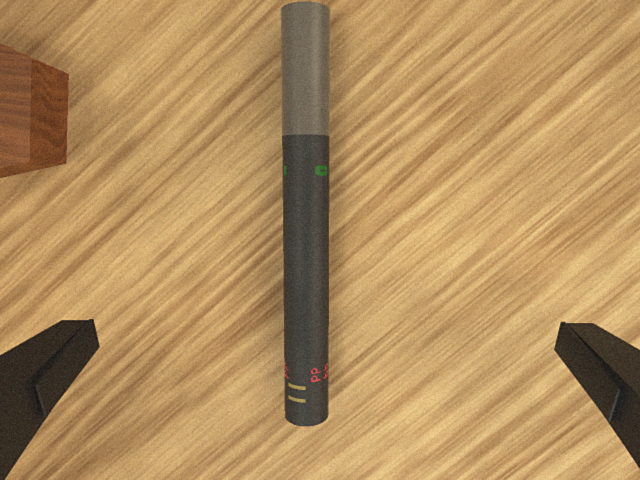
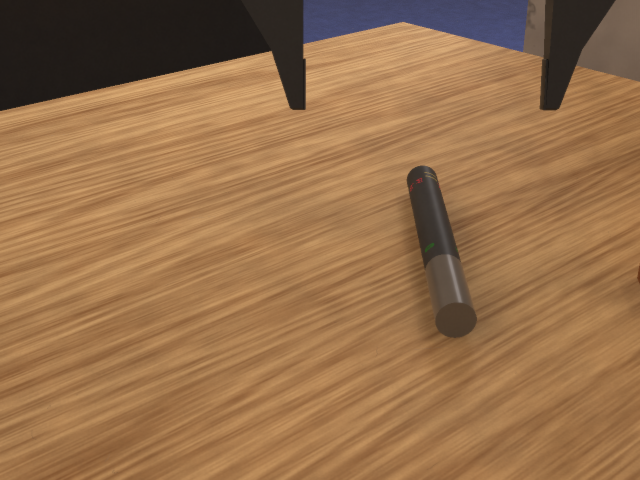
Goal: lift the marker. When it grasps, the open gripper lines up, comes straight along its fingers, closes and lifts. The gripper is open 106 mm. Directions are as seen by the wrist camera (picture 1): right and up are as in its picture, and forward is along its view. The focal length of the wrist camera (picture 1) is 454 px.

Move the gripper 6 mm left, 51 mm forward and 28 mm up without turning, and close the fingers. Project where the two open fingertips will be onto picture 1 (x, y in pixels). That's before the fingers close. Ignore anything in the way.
(150, 220) and (460, 221)

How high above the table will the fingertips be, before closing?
10 mm

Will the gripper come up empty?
No.

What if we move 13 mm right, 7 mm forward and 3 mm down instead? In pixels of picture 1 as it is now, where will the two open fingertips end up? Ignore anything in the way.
(162, 338) and (594, 341)

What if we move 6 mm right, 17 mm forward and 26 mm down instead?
(151, 414) and (546, 418)
